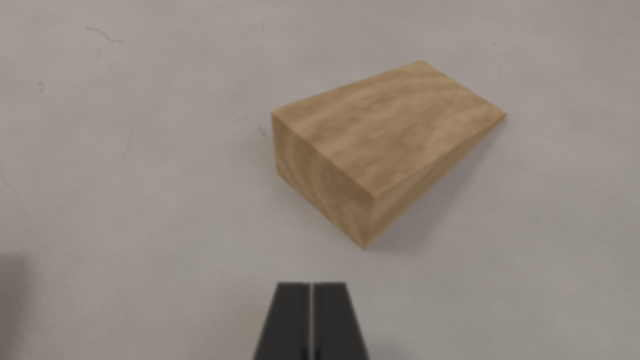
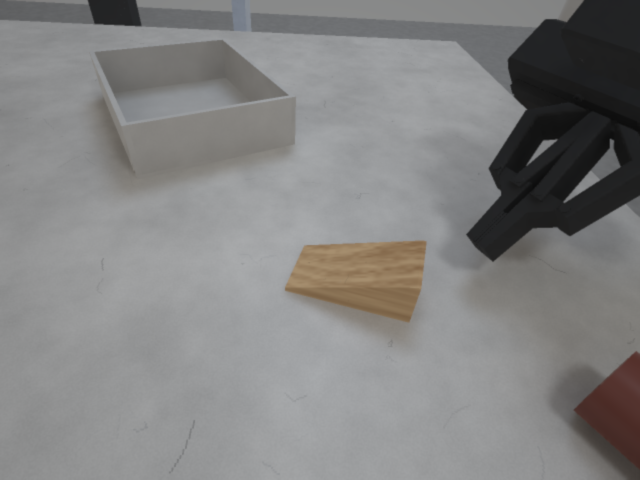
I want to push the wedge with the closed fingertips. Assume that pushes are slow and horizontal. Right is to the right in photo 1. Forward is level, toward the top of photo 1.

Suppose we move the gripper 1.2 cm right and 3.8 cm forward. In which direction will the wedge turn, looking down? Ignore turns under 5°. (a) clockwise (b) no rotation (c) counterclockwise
b

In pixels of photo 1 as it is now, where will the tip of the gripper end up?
(362, 181)

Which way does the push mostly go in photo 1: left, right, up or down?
up

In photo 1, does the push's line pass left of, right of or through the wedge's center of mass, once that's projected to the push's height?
Through it
